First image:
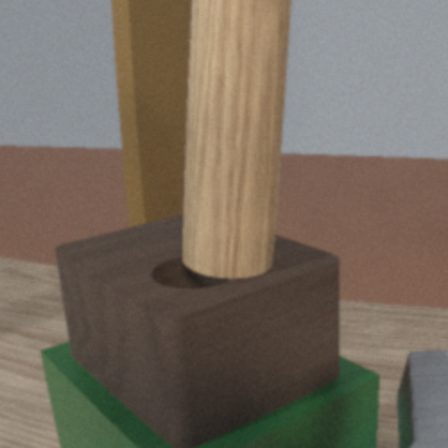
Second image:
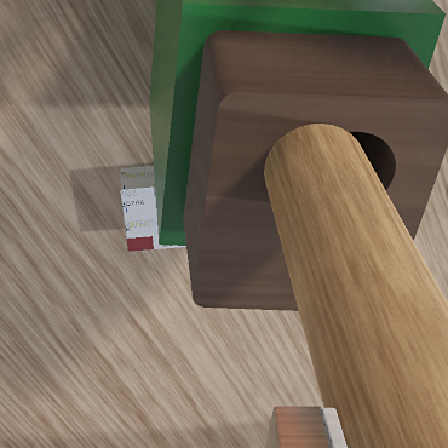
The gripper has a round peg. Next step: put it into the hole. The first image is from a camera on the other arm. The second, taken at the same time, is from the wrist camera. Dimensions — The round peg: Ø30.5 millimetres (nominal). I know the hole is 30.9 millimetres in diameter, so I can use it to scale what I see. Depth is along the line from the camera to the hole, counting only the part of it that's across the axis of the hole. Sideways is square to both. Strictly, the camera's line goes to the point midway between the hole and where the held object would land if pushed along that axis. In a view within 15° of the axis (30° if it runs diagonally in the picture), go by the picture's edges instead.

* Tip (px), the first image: [227, 259]
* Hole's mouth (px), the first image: [197, 270]
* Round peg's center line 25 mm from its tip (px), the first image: [231, 188]
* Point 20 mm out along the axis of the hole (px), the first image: [192, 212]
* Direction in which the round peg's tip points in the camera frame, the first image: [-0.06, 0.96, 0.26]
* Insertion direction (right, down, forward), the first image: [0.05, 0.97, 0.22]
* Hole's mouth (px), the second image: [345, 174]
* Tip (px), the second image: [314, 169]
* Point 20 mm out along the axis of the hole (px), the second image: [362, 212]
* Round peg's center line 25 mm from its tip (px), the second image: [330, 209]
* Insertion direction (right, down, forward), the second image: [0.01, -0.58, 0.82]
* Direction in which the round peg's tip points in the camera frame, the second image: [0.07, -0.49, 0.87]
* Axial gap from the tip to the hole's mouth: 1.9 mm
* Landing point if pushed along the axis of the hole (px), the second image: [312, 165]
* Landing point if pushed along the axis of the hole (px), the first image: [228, 264]
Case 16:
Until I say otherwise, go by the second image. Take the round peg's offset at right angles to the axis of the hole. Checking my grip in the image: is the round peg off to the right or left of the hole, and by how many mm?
Left, 7.9 mm
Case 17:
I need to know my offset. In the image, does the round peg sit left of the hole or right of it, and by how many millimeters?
Left of it, 7.9 mm
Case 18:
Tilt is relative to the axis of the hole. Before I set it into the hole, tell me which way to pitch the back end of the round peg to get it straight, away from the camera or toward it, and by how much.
Away from the camera by 7°
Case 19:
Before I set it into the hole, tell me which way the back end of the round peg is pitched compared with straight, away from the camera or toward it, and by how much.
Toward the camera by 7°
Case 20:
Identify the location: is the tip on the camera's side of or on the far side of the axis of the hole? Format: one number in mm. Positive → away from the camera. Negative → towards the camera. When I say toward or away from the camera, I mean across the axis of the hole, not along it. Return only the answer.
-7.7
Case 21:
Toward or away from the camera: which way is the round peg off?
Toward the camera
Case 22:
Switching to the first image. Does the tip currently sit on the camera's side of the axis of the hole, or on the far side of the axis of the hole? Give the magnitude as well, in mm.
3.7 mm to the far side
